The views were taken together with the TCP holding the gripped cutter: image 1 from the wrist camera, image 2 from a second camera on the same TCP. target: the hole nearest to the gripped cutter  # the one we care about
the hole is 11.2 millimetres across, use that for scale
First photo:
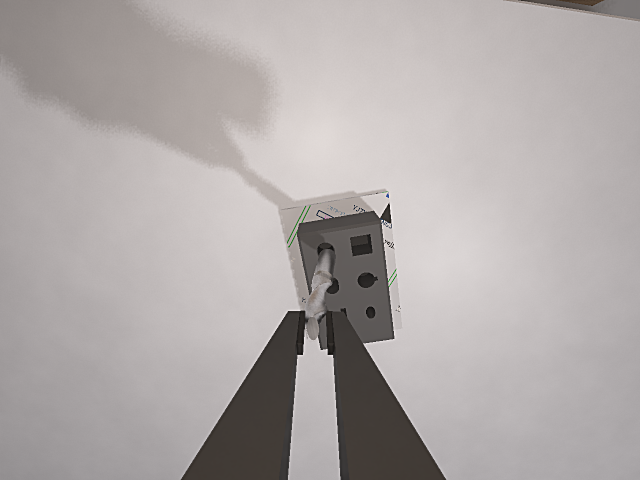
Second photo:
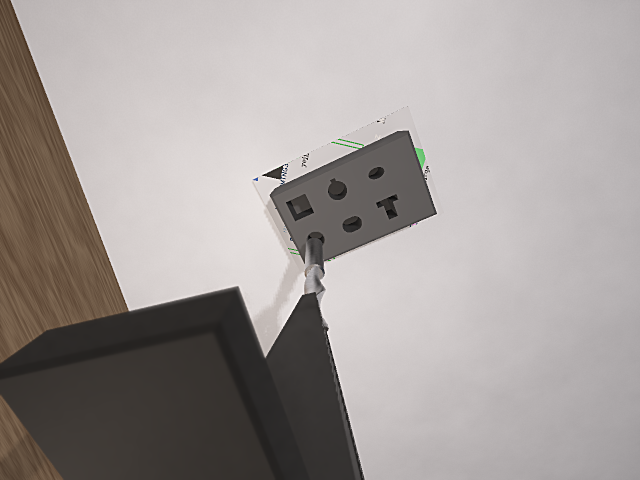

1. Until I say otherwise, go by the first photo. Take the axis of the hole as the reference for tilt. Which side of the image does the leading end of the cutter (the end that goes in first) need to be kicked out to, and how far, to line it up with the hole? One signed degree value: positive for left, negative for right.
6°
